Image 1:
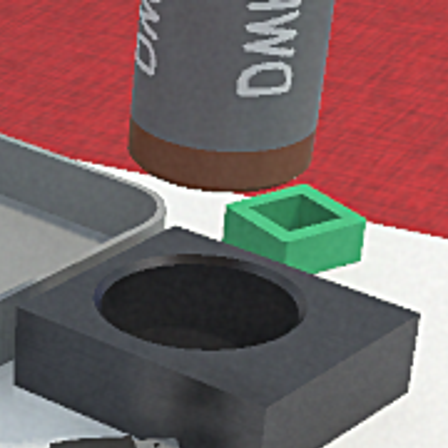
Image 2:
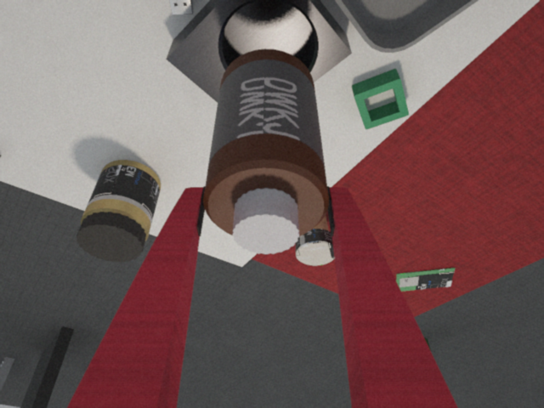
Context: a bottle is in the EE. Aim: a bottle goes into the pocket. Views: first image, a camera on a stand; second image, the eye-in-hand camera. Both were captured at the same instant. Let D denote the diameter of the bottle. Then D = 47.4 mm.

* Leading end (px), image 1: [218, 158]
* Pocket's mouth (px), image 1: [199, 300]
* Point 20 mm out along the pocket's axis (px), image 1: [206, 231]
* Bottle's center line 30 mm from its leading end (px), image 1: [231, 45]
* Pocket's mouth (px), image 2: [268, 50]
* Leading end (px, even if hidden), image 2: [267, 91]
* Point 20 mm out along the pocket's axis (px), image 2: [268, 68]
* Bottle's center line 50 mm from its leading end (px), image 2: [266, 158]
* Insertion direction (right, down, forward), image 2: [0.00, -0.74, 0.67]
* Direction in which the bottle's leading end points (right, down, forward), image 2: [0.00, -0.76, 0.65]
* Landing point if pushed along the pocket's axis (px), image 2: [268, 52]
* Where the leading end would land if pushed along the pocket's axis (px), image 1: [204, 300]
